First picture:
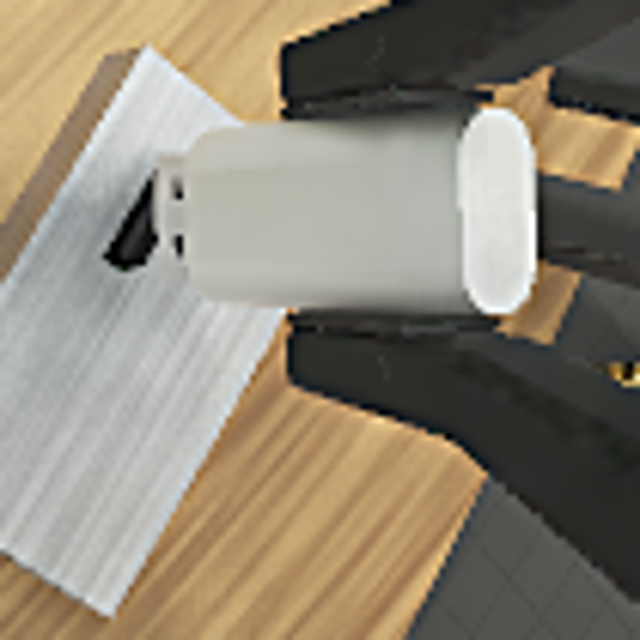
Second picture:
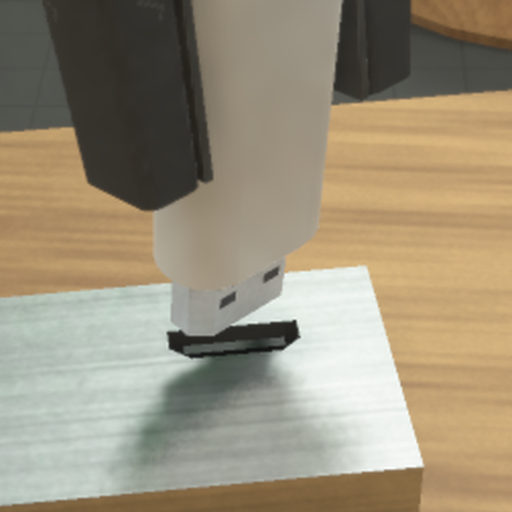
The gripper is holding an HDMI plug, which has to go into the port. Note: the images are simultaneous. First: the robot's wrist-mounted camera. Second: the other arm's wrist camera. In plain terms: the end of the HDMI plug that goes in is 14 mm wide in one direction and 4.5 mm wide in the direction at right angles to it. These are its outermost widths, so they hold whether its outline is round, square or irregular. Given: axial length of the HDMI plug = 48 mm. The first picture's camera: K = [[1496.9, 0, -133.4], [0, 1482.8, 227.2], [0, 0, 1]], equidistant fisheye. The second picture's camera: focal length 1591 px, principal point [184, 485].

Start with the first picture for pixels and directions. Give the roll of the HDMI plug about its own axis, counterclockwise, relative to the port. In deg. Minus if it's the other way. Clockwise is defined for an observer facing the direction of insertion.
36

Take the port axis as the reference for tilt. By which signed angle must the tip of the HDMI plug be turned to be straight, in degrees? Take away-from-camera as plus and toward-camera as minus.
+5°

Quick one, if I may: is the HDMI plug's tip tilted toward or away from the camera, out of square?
Toward
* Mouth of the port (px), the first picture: [148, 217]
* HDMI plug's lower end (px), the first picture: [171, 217]
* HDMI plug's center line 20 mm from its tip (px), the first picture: [289, 215]
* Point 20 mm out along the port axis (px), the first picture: [246, 214]
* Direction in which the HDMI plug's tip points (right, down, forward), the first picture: [-0.42, 0.01, 0.91]
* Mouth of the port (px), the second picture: [234, 340]
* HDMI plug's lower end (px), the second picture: [233, 305]
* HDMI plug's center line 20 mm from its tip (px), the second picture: [241, 156]
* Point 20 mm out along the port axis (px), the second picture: [231, 188]
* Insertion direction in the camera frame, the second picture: [0.04, 0.70, 0.71]
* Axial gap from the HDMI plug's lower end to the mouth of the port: 4.9 mm
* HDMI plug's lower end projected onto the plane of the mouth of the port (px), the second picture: [234, 340]
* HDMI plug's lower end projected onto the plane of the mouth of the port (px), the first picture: [149, 218]

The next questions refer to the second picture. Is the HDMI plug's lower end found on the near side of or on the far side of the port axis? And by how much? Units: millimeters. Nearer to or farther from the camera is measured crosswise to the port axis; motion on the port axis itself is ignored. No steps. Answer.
0.1 mm to the near side
